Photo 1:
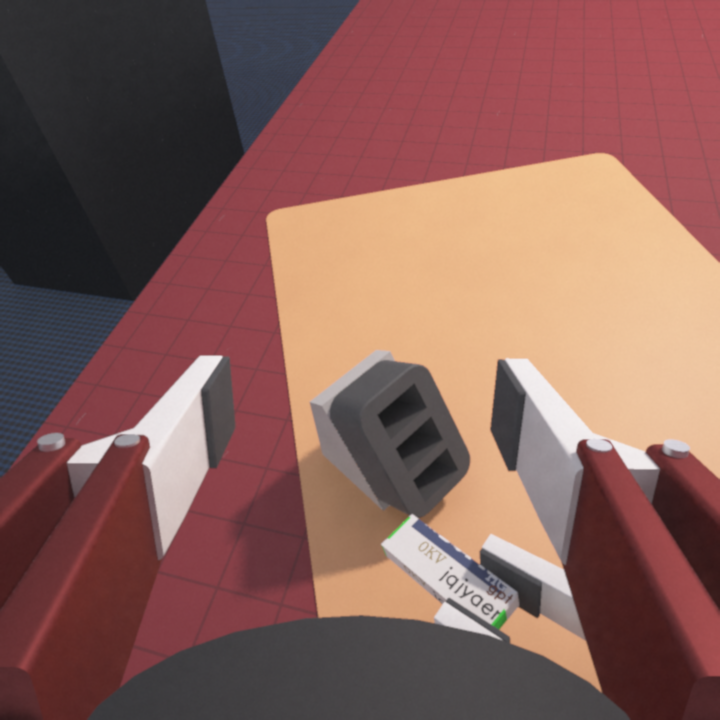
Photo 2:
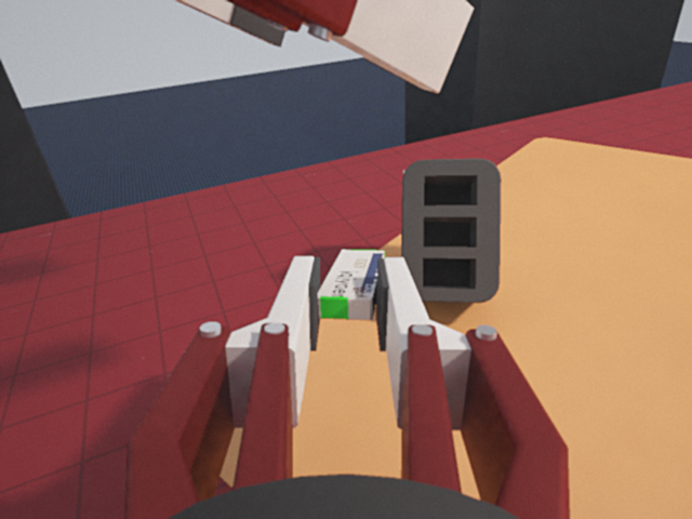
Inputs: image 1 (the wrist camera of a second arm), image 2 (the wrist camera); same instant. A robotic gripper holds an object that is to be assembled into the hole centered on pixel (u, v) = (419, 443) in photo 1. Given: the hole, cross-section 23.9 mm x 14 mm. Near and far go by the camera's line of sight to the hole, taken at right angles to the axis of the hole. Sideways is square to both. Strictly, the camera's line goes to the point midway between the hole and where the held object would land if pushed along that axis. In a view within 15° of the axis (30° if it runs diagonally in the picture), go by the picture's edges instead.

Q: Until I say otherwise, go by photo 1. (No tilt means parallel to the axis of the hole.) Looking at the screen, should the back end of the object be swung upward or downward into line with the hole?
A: upward

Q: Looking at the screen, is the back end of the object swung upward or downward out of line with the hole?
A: downward

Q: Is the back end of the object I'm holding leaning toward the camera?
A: No.

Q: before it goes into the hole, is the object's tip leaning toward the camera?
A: yes

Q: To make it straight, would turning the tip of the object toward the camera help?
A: No

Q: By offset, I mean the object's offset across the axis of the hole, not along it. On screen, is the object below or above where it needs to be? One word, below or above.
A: below

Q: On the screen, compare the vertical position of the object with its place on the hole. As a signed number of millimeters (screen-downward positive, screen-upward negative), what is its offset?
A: +39.1 mm

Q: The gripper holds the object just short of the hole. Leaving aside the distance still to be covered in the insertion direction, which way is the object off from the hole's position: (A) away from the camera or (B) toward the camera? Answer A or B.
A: B

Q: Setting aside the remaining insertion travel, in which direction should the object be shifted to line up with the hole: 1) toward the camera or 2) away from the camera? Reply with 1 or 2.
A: 2
